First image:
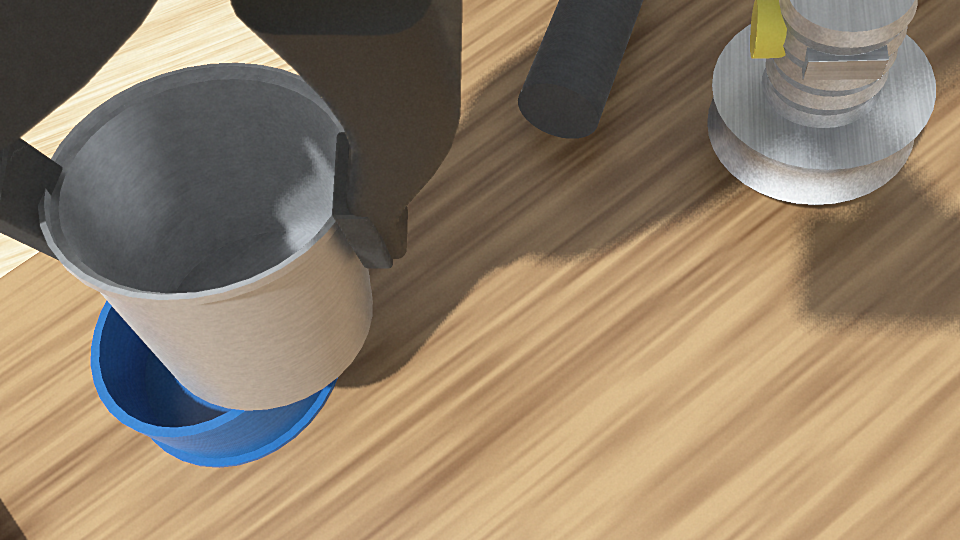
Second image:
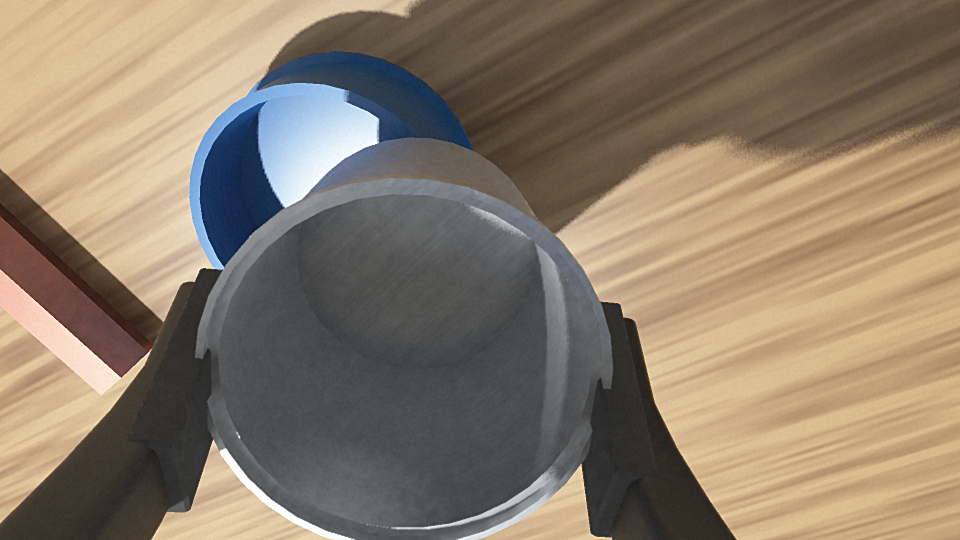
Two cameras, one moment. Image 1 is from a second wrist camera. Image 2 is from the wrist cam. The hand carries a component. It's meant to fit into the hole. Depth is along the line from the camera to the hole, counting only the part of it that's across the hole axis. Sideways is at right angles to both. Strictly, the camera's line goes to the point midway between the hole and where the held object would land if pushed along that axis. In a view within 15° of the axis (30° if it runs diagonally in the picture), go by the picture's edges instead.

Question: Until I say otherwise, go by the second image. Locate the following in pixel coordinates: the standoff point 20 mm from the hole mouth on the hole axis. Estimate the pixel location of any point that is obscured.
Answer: (283, 262)

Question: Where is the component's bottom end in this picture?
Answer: (417, 260)

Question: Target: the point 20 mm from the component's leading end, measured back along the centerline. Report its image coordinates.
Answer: (414, 298)

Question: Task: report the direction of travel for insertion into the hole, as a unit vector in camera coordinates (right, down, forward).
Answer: [0.14, -0.43, 0.89]

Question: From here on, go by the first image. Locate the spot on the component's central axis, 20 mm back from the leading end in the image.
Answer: (246, 264)

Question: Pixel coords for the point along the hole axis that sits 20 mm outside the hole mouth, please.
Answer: (150, 289)

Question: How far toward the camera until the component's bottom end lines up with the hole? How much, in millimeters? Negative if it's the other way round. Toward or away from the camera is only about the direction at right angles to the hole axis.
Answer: -19

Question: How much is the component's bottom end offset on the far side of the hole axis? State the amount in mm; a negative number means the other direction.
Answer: -19

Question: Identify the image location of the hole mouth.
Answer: (196, 323)

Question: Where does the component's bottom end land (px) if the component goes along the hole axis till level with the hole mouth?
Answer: (280, 324)

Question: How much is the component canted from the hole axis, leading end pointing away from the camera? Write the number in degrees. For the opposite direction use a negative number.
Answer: 3

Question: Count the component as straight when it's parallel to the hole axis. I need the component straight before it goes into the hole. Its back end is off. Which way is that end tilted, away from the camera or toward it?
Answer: Toward the camera.

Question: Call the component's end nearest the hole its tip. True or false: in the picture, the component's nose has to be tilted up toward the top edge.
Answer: True

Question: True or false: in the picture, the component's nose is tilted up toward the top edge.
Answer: False

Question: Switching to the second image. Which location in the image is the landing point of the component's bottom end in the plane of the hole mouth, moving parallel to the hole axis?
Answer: (424, 246)

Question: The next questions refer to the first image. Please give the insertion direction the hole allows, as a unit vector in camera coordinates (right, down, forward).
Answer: [0.18, 0.45, 0.87]

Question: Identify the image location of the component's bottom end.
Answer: (268, 313)

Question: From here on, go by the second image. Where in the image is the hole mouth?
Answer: (319, 220)

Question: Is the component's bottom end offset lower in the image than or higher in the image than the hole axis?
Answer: Lower
